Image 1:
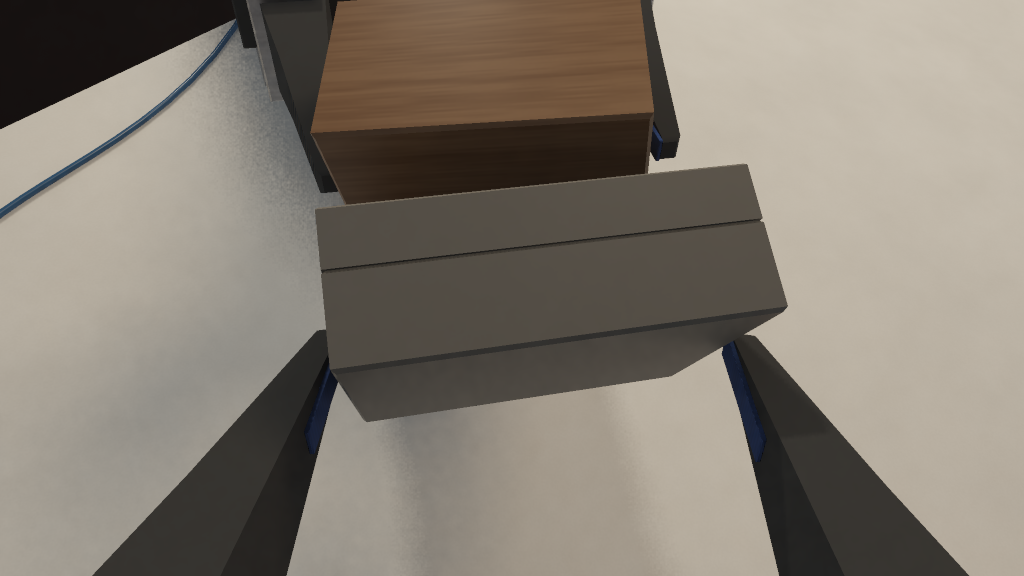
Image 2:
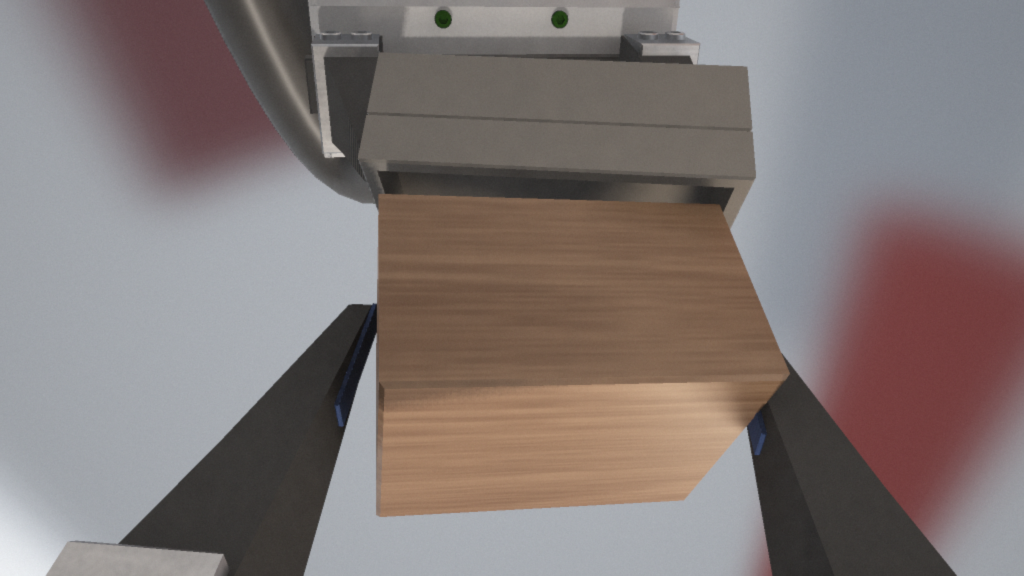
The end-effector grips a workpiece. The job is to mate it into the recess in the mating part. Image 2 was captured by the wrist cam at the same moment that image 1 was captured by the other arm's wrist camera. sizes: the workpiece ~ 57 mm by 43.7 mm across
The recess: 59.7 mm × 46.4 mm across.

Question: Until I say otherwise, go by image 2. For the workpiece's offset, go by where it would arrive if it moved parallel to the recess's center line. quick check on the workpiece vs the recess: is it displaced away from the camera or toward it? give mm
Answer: toward the camera, 3.6 mm
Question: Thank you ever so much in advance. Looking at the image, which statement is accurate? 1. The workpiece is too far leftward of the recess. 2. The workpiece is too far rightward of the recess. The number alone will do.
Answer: 1
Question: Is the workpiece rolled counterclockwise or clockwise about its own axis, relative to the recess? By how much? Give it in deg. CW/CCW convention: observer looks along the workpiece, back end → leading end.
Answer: 11 degrees clockwise
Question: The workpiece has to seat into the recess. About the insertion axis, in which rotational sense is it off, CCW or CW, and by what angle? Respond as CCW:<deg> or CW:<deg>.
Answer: CW:11
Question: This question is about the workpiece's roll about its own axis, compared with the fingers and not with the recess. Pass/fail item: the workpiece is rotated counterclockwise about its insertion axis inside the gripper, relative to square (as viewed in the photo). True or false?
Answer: False
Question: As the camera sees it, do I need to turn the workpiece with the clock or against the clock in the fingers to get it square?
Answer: against
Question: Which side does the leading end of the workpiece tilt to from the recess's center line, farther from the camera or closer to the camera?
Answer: farther
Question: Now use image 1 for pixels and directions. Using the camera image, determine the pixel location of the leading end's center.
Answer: [494, 207]
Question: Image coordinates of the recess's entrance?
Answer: [519, 246]
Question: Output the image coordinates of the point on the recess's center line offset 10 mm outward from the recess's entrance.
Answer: [510, 196]
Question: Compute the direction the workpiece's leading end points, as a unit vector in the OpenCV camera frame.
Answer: [-0.01, 0.86, -0.51]
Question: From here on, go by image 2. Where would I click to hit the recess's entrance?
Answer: [550, 245]
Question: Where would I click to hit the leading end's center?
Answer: [532, 281]
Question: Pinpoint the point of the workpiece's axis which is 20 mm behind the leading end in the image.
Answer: [548, 372]
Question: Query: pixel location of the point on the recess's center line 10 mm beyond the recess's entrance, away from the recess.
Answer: [547, 291]
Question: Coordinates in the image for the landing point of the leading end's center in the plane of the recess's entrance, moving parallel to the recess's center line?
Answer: [536, 235]
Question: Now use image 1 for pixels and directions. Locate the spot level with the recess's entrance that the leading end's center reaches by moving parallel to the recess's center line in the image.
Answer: [502, 255]
